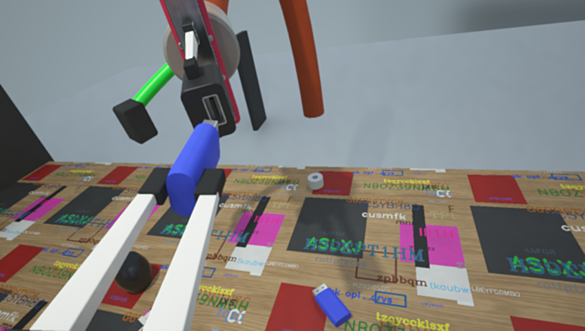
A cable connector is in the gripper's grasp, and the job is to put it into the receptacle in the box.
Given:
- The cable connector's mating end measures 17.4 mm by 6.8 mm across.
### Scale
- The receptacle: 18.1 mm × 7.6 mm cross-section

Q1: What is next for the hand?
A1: Tilt the cable connector's tail end 15.1 degrees right, pivoting on its tip. Roll it 15.7 degrees counterclockwise, as seen from its tail end. Shift the cable connector 2.5 mm right. Then guide it straight in.

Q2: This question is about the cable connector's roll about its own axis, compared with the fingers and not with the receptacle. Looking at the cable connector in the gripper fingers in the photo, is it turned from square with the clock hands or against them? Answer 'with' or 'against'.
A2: with

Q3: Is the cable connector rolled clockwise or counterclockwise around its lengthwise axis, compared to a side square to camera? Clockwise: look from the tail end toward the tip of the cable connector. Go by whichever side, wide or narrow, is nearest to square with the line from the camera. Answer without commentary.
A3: counterclockwise

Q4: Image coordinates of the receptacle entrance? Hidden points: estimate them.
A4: (214, 110)

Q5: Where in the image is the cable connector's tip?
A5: (211, 135)

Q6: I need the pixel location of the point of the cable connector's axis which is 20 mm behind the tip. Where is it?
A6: (201, 156)

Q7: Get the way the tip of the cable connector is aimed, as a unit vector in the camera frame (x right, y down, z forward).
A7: [0.03, -0.58, 0.81]

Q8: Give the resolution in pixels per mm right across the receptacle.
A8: 1.7

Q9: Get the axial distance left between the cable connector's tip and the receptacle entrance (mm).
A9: 28.8

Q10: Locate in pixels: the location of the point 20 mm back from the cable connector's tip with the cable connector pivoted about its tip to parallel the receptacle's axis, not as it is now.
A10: (213, 156)

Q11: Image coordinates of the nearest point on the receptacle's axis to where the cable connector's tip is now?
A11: (216, 134)

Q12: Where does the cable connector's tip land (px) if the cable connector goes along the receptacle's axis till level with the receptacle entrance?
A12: (210, 111)

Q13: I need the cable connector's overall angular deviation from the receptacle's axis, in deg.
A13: 15.1
